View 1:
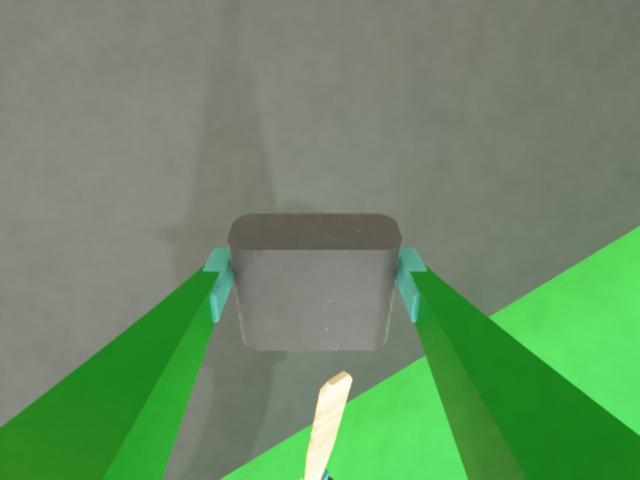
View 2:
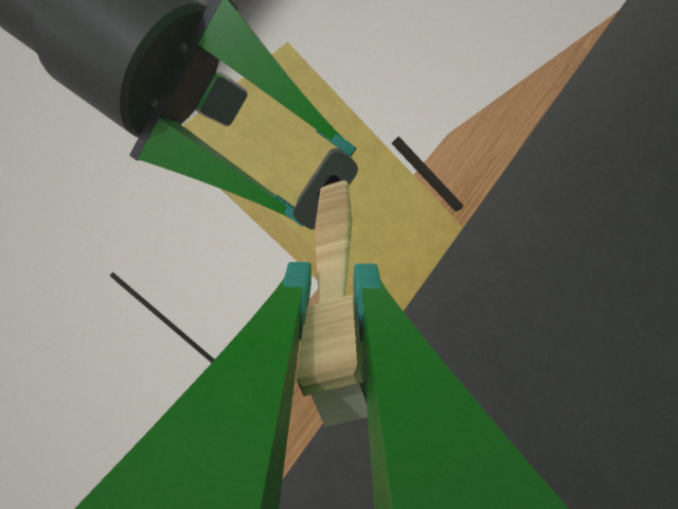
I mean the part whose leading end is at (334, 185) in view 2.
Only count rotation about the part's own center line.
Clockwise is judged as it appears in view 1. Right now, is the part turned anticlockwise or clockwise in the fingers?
Clockwise
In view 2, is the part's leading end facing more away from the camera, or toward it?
Away
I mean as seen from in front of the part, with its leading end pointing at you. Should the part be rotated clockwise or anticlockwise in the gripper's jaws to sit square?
Anticlockwise
